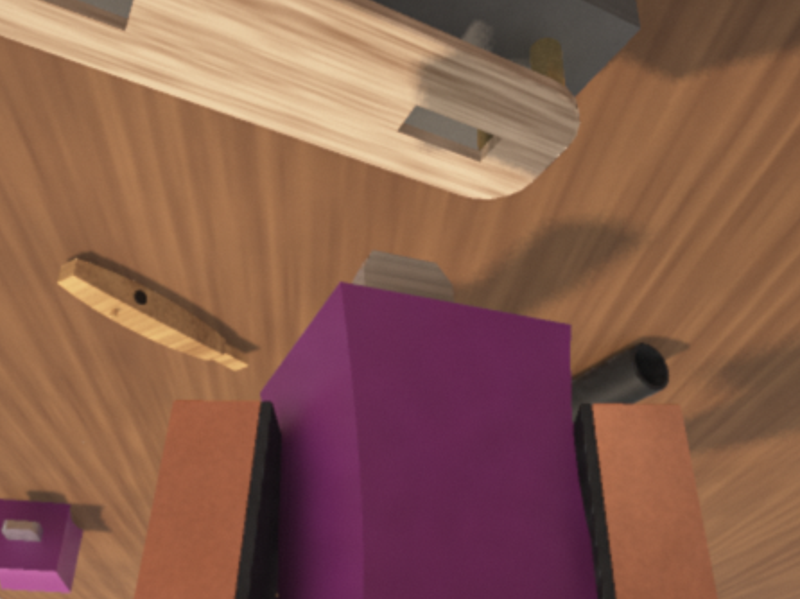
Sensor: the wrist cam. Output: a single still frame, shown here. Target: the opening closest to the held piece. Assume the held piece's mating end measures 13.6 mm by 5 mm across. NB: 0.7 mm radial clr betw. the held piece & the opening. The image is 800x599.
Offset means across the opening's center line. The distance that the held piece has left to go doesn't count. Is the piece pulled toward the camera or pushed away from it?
pushed

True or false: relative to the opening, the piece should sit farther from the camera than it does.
False

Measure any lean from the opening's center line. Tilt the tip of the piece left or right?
Right

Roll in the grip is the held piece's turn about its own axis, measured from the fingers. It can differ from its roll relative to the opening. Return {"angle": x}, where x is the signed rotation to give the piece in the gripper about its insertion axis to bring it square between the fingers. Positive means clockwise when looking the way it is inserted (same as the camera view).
{"angle": -26}

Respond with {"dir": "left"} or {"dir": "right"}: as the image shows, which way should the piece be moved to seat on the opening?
{"dir": "right"}
